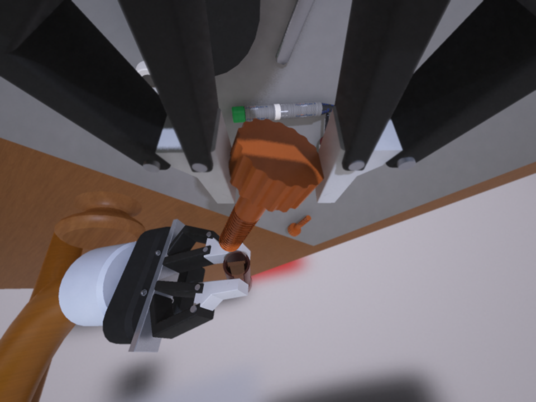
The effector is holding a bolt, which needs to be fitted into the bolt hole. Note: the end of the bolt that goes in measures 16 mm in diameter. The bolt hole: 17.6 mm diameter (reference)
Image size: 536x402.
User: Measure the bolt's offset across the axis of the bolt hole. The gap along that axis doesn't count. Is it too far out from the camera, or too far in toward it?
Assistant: Too far out from the camera, 7 mm.
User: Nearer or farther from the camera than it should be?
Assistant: farther
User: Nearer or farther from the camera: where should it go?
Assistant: nearer
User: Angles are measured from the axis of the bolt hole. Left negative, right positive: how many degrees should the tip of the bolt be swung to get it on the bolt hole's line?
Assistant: 18.7°
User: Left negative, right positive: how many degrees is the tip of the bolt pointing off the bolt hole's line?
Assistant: -18.7°
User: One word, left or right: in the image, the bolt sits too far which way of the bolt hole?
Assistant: left
